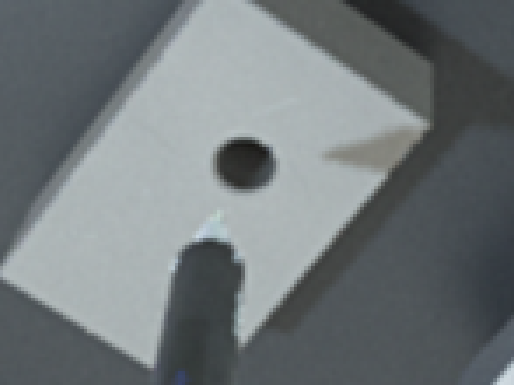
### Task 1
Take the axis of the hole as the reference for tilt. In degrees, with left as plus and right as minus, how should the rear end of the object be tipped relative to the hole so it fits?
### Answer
+3°
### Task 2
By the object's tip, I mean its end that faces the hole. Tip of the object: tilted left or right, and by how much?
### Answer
Left by 3°
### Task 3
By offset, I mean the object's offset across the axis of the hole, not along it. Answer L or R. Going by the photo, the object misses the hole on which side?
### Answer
L
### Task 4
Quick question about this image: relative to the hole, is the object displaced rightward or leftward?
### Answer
It's displaced leftward.
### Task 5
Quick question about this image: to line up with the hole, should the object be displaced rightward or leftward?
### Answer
It should be displaced rightward.
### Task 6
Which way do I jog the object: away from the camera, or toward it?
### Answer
away
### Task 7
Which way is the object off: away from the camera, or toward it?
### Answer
toward
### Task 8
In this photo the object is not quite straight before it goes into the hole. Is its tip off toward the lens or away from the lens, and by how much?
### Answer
Away from the lens, 9°
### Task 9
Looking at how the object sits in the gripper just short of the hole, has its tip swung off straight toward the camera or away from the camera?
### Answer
Its tip has swung 9° away from the camera.
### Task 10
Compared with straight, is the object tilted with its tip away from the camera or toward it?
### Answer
It's tilted with its tip away from the camera.
